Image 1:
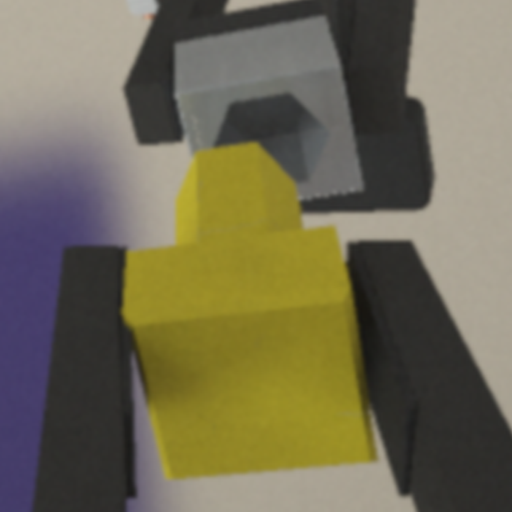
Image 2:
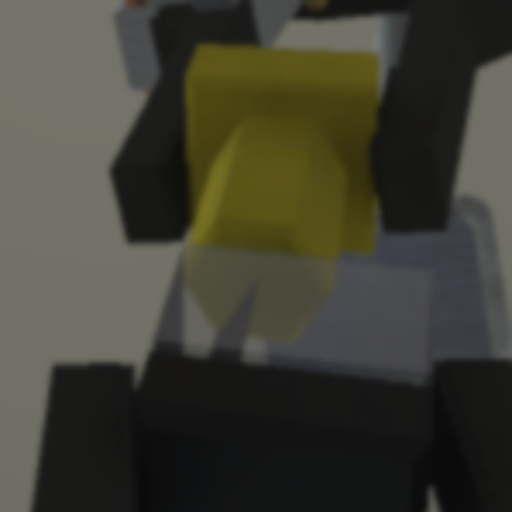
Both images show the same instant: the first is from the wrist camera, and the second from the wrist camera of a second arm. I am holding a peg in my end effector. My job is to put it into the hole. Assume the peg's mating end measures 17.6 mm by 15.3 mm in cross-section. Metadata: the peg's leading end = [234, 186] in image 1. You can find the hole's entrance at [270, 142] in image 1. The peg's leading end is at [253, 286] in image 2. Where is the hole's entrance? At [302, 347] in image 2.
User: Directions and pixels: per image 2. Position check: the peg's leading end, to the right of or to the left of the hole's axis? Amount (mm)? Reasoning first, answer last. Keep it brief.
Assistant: Tip at [253, 286], hole at [302, 347]
Gap along the axis ≈ 8.8 mm
Pushed straight in, it lands at [243, 332]
Its miss has a component of 60.8 px to the left
Scale that way ≈ 9.68 px/mm
Offset = 60.8 / 9.68 = 6.3 mm
Answer: left, 6.3 mm
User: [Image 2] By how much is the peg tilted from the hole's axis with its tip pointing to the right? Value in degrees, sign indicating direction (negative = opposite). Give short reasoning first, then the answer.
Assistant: Tip at [253, 286]
30 mm back along its center line: [281, 160]
If it were straight, that would be at [281, 160]
The difference has a component of 0.0 px to the left
At about 7.62 px/mm, that's 0.0 / 7.62 = 0.0 mm
Its tail end leans asin(0.0 / 30) = 0° that way
Answer: 0
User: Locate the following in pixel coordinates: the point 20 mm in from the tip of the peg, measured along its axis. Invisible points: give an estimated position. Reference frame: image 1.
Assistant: [242, 275]
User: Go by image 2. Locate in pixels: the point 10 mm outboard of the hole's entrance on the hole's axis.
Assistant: [310, 294]
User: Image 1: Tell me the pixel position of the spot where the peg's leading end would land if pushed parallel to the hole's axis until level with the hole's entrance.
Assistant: [231, 154]
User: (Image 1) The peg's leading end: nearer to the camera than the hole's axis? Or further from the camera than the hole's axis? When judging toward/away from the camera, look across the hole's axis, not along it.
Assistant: further
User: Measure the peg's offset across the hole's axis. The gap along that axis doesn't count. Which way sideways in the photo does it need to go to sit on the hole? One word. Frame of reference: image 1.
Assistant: right
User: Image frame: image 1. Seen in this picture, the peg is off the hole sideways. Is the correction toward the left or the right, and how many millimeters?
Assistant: Toward the right, 6.1 mm
